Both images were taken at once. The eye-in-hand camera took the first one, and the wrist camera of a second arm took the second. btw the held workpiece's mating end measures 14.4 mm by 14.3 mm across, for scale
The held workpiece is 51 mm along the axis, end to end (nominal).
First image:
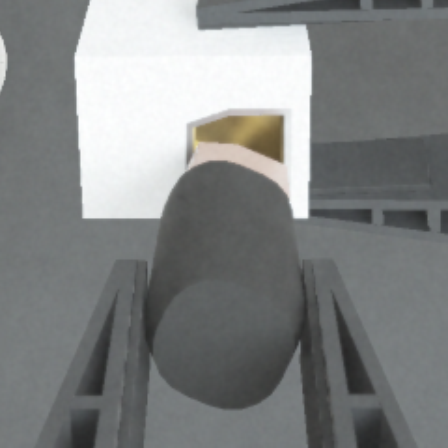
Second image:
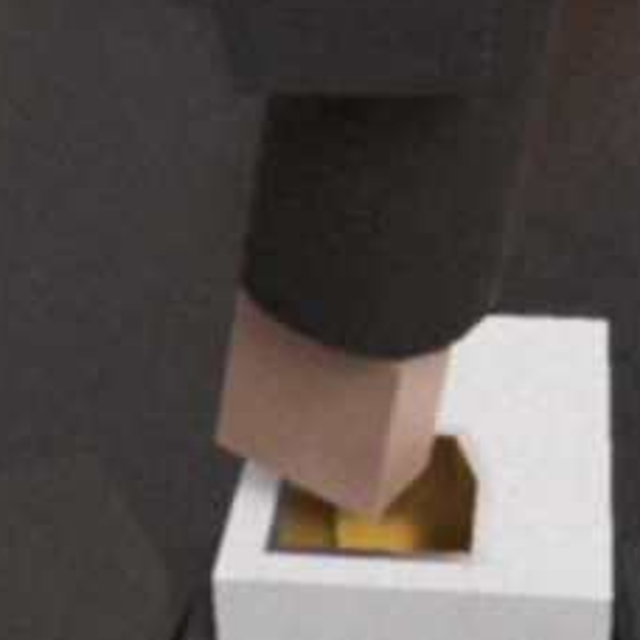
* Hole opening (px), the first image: (238, 155)
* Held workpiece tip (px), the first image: (227, 186)
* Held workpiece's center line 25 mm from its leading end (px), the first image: (225, 252)
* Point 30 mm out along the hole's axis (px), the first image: (242, 265)
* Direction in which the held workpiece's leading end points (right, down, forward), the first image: [0.02, -0.17, 0.99]
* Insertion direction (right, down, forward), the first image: [0.01, -0.34, 0.94]
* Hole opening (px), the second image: (386, 488)
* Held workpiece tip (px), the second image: (340, 440)
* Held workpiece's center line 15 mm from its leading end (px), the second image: (369, 281)
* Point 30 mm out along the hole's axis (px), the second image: (379, 152)
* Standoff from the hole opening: 0.0030 m
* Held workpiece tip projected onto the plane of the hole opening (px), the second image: (341, 471)
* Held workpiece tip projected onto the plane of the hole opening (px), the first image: (227, 176)
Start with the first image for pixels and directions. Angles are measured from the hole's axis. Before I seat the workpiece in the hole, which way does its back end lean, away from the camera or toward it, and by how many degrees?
Toward the camera, by 10.0 degrees.
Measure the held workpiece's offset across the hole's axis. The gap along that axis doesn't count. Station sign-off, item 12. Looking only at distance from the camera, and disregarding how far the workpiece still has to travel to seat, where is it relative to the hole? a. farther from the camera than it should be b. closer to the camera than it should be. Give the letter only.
a
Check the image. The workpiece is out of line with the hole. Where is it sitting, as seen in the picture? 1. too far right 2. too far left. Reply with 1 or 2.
2
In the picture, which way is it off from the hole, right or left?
left
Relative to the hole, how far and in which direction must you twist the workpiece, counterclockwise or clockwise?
Twist it 24.2° counterclockwise.
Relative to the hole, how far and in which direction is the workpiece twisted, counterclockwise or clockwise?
It's twisted 24.2° clockwise.
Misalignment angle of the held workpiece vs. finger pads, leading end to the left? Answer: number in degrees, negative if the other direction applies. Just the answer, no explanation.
-0.8
